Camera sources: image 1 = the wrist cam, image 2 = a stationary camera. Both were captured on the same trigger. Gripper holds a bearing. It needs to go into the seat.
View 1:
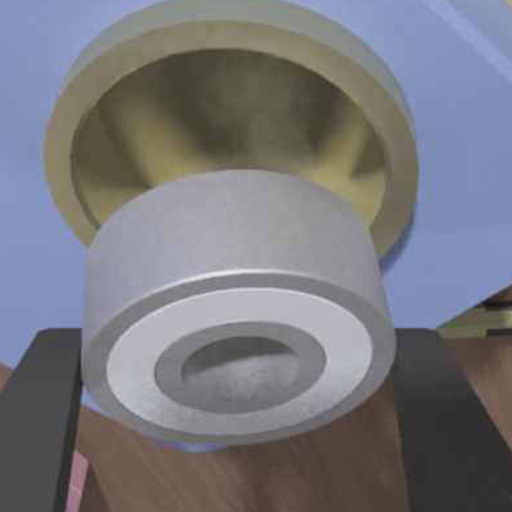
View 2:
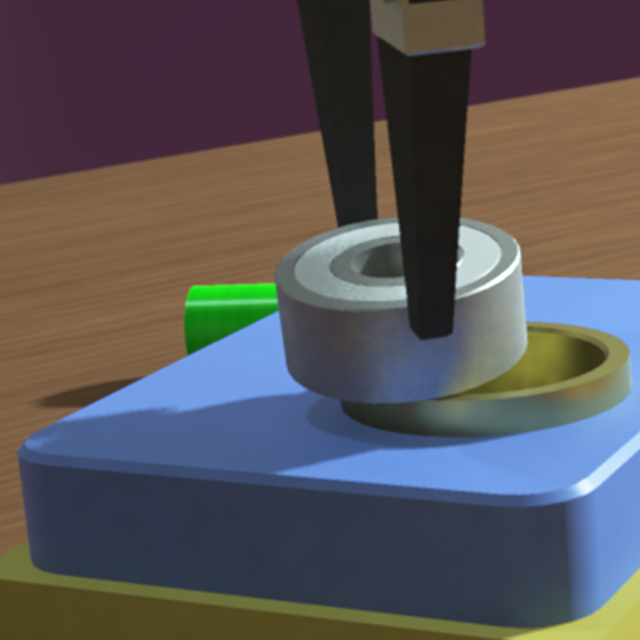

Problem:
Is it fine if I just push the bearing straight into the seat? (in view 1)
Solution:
No. Tilt the bearing's rear end 9° to the left and 3° toward the viewer, pivoting on its leading end. Shift the bearing 1.3 mm to the left and 12.1 mm toward the viewer. Then push it straight in.
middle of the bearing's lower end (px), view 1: x=230, y=273
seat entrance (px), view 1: x=229, y=185
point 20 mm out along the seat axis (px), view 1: x=215, y=311
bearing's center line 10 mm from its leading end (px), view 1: x=237, y=337
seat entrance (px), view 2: x=483, y=358
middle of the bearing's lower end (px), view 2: x=406, y=349
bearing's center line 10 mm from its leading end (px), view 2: x=400, y=289
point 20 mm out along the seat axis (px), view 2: x=475, y=231
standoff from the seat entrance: 3.2 mm
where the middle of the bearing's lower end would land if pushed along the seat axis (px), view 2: x=408, y=369
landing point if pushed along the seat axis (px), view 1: x=232, y=255
